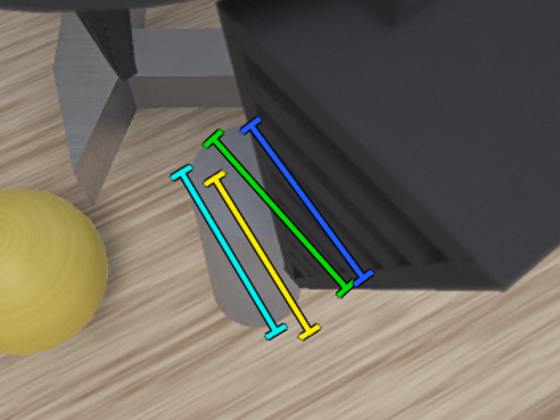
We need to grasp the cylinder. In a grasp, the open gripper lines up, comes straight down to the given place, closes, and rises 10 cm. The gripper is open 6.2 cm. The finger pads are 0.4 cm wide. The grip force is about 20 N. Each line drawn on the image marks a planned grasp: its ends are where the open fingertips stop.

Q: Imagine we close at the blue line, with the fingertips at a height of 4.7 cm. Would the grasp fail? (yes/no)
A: yes
